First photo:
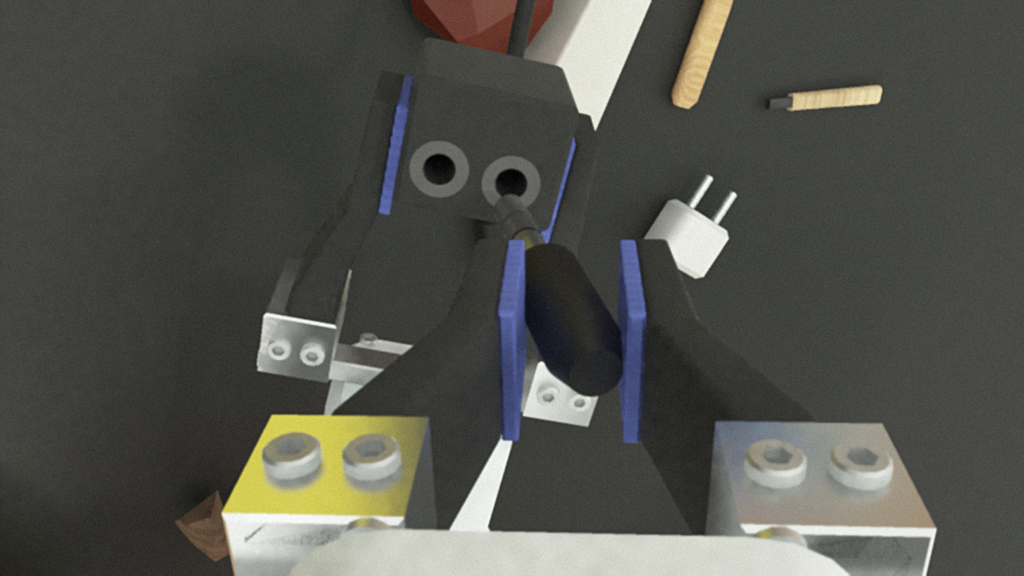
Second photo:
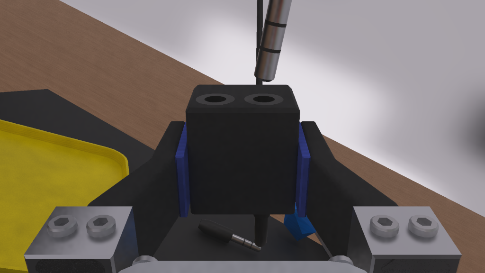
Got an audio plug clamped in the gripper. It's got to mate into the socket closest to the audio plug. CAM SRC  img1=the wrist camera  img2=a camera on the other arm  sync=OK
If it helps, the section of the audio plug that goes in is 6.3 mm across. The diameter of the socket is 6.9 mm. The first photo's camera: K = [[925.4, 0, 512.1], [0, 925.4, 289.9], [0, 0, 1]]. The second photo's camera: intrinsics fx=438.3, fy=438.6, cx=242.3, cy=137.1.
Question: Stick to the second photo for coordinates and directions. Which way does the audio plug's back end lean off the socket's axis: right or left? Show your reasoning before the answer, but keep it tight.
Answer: Tip at (263, 79)
20 mm back along its center line: (277, 12)
If it were straight, that would be at (264, 11)
The difference has a component of 13.1 px right
At about 3.51 px/mm, that's 13.1 / 3.51 = 3.7 mm
Its back end leans asin(3.7 / 20) = 11° that way, so its tip points left
Answer: right
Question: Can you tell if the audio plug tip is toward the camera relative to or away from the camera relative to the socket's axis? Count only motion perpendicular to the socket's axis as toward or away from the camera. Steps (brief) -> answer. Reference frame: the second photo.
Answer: The second photo: tip at (263, 79), socket at (263, 99)
The first photo: tip at (507, 206), socket at (511, 184)
Let g be the gap along the axis, d the offset away from the second photo's camera, and s the offset to the right in the second photo
s ≈ -0.2 mm
In the second photo it looks 5.9 mm out along the axis: 0.96 g + 0.29 d = 5.9
In the first photo it looks 4.5 mm out along the axis: 0.35 g - 0.87 d + 0.34 s = 4.5
Solving: g = 6.9 mm, d = -2.5 mm
Answer: toward
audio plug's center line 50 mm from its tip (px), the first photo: (575, 335)
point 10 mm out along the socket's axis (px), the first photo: (512, 201)
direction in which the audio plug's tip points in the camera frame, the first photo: [-0.22, -0.48, 0.85]
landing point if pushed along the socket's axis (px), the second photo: (263, 101)
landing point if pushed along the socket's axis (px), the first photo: (506, 194)
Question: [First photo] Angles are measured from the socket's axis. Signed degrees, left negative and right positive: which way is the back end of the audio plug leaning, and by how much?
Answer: +10°
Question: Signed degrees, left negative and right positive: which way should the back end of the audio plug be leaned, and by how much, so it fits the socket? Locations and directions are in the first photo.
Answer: -10°
